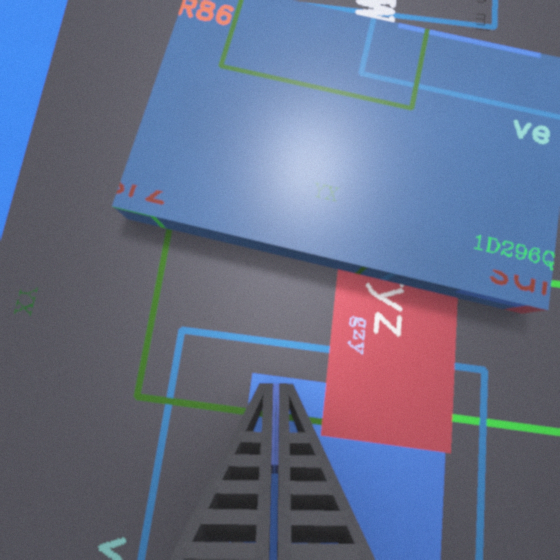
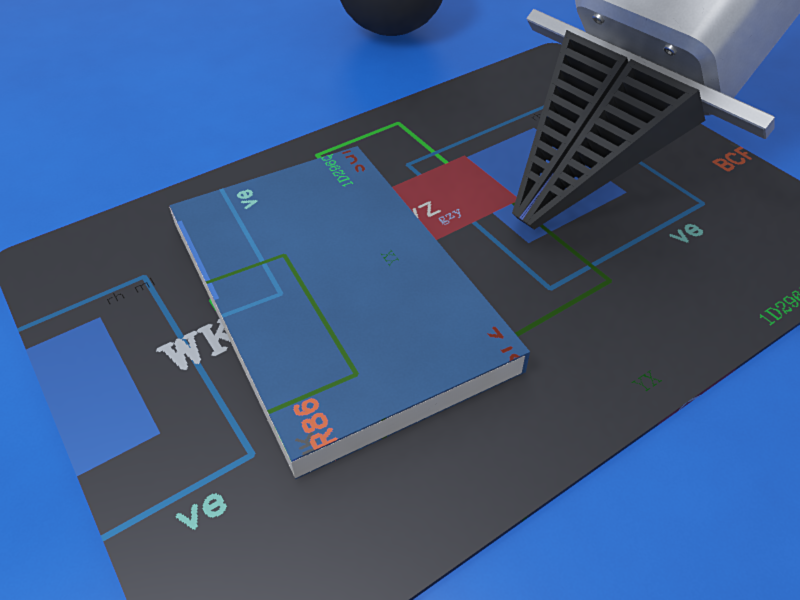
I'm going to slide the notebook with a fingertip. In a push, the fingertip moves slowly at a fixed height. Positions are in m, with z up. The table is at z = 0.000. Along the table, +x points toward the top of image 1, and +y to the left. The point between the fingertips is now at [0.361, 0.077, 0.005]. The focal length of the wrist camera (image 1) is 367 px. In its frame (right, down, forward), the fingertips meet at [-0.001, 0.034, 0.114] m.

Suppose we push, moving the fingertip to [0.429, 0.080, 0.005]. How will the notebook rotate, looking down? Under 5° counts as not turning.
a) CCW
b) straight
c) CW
c
